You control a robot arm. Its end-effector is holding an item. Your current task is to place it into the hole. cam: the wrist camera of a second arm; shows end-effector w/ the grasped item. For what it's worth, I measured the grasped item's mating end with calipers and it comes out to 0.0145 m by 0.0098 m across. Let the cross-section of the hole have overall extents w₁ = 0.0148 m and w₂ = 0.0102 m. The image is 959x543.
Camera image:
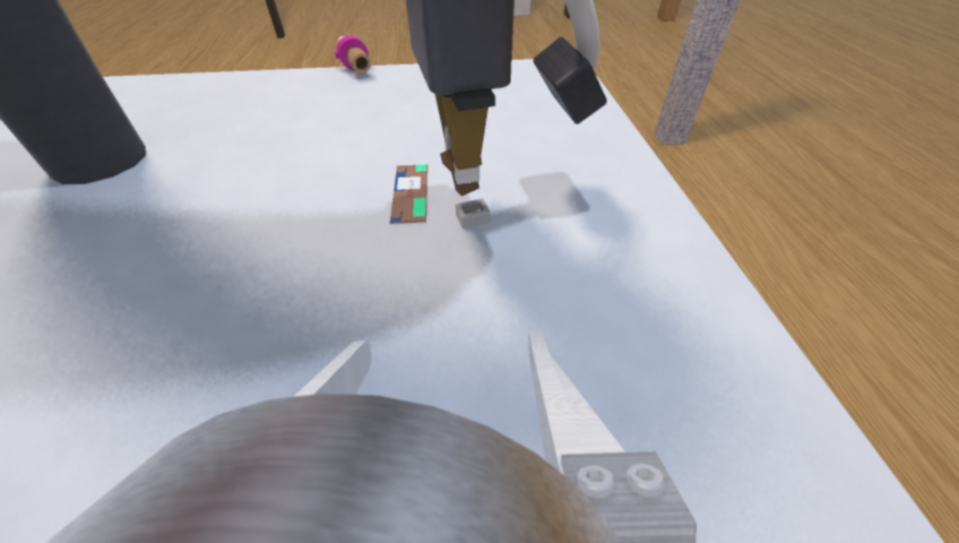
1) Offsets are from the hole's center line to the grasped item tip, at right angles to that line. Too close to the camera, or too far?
Too far.

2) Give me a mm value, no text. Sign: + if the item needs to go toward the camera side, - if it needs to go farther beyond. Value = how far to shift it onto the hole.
7.0

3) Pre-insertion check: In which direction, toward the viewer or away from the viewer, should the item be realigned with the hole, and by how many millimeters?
Toward the viewer, 7.0 mm

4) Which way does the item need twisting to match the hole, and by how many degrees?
Clockwise, 9°

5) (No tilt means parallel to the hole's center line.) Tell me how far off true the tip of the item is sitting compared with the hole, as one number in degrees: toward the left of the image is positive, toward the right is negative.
-9°

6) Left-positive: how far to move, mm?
-3.0 mm

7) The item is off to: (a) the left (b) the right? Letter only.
a

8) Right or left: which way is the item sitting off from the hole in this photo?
left

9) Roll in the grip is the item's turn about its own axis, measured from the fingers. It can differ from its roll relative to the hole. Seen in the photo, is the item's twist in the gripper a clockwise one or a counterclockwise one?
It's a counterclockwise twist.
